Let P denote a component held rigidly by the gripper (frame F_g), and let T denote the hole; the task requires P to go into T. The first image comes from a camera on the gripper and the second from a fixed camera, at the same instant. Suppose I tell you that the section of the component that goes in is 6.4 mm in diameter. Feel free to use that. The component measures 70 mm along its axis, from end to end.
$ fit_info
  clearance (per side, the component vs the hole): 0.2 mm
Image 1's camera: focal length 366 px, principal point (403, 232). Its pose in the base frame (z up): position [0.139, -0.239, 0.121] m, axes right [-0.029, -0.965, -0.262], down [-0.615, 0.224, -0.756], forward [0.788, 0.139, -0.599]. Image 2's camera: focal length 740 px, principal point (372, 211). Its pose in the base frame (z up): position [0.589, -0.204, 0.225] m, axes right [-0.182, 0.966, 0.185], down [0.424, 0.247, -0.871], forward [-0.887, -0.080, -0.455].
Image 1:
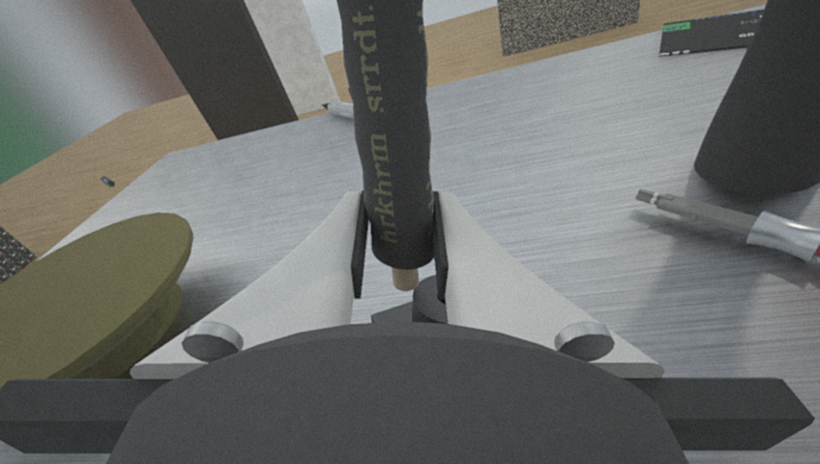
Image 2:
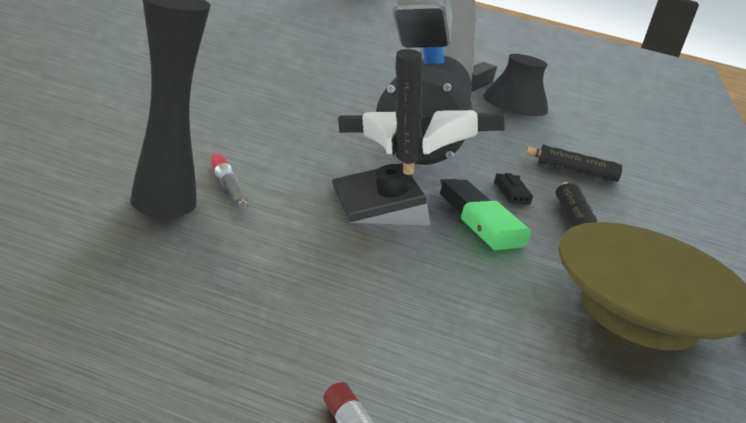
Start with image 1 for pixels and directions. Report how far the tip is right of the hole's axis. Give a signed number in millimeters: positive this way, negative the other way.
-11.1
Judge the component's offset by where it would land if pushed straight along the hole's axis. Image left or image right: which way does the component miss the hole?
Image left
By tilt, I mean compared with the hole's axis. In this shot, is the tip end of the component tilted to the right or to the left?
It's tilted to the right.
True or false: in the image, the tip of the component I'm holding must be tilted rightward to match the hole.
False
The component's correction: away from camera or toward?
Toward the camera.
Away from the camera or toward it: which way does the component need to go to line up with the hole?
toward
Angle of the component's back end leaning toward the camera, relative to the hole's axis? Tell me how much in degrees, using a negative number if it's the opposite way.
2
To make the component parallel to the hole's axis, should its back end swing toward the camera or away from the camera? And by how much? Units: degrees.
2 deg away
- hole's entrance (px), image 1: (450, 296)
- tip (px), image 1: (406, 283)
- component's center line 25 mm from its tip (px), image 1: (397, 190)
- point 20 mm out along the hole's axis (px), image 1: (458, 223)
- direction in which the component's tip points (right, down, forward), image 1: [0.08, 0.85, 0.52]
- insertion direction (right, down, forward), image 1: [-0.01, 0.86, 0.50]
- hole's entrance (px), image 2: (391, 171)
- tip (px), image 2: (408, 172)
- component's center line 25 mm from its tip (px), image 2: (408, 132)
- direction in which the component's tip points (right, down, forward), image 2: [0.02, 0.85, 0.53]
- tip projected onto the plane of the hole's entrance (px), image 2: (408, 174)
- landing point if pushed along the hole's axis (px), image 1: (406, 288)
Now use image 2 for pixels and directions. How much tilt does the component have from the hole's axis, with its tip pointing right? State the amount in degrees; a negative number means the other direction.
-5
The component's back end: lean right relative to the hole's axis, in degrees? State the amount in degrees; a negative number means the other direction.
5
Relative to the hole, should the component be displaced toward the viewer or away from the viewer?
Away from the viewer
